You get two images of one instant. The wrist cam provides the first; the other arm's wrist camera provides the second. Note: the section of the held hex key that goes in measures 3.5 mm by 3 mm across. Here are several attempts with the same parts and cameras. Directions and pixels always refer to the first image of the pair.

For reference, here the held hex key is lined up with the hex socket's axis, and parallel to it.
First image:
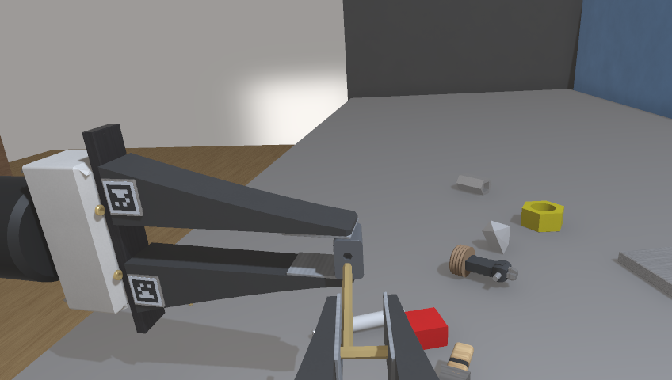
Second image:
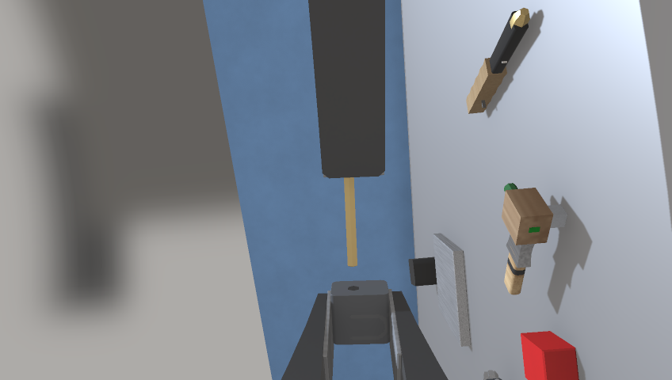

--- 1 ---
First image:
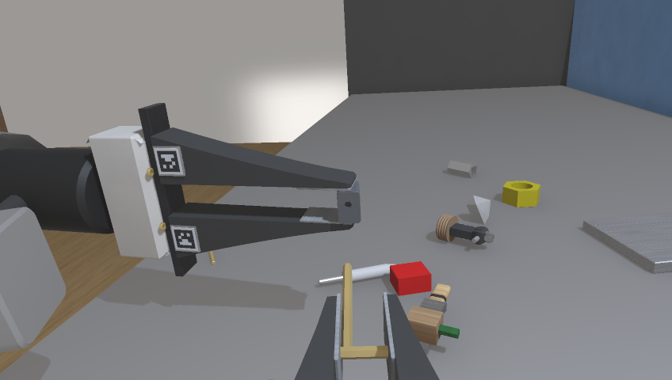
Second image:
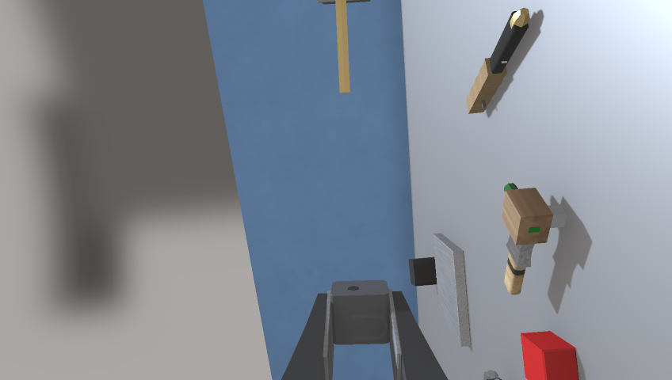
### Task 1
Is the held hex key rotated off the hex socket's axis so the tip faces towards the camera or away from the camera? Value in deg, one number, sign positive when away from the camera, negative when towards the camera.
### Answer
0

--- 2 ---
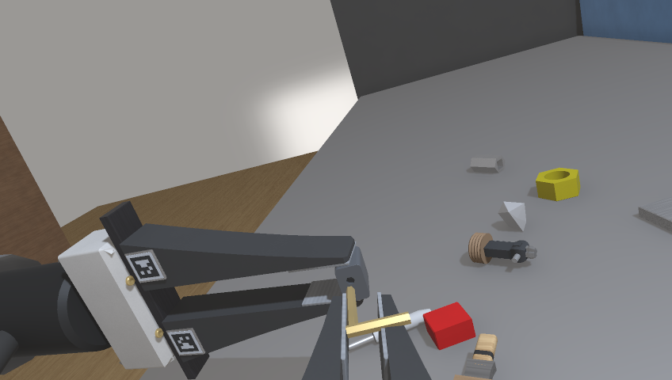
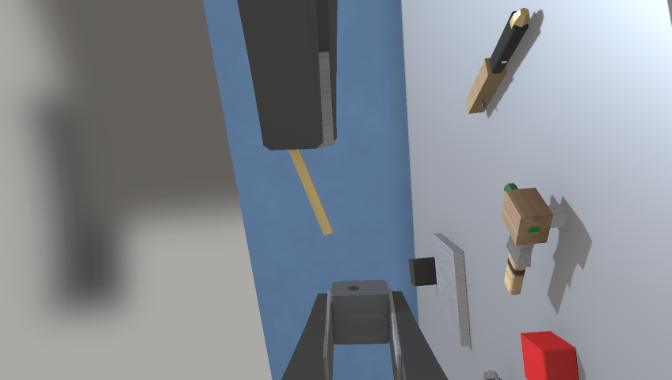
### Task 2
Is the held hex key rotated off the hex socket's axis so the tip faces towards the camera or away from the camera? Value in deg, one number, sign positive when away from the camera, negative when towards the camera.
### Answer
21
